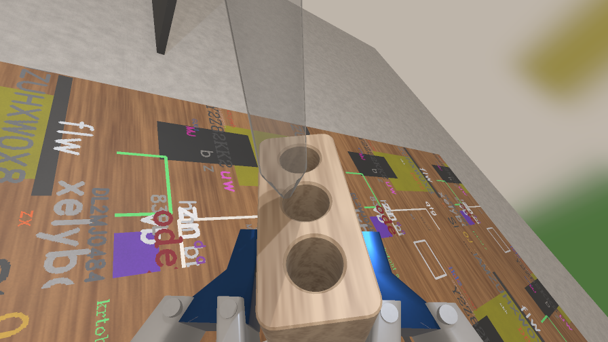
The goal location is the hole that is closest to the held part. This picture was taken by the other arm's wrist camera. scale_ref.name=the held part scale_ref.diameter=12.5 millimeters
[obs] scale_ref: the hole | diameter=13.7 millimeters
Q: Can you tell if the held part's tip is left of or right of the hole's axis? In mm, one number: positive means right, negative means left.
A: -5.5
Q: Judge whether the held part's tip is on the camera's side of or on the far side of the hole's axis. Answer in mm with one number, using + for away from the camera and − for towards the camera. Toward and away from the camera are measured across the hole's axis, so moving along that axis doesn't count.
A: 1.9
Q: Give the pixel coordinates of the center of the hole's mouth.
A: (305, 200)
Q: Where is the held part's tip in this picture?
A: (286, 194)
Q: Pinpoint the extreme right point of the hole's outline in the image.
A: (329, 198)
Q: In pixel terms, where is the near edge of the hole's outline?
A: (308, 219)
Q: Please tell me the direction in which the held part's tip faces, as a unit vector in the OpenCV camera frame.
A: [0.03, 0.72, 0.70]
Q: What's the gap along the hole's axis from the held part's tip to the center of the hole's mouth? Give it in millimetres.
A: 0.9 mm
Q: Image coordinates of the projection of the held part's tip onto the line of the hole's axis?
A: (305, 198)
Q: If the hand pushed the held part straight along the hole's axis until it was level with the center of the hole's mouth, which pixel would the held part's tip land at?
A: (286, 196)
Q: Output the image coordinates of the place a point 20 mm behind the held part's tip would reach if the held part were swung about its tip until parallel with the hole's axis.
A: (279, 139)
